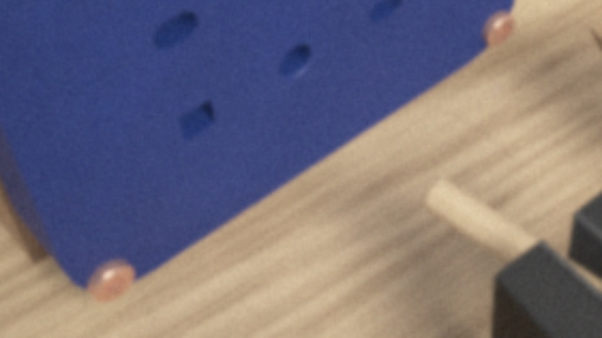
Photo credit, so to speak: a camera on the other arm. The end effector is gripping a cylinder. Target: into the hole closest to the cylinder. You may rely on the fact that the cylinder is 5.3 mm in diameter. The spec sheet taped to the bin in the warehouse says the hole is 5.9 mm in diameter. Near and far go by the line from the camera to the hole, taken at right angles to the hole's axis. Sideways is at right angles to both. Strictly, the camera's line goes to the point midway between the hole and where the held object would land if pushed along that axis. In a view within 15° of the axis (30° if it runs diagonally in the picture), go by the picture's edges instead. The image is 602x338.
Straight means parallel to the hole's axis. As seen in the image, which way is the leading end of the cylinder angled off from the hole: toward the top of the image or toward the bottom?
bottom
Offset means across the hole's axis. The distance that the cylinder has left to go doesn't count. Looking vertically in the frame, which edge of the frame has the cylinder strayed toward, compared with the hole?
The bottom edge
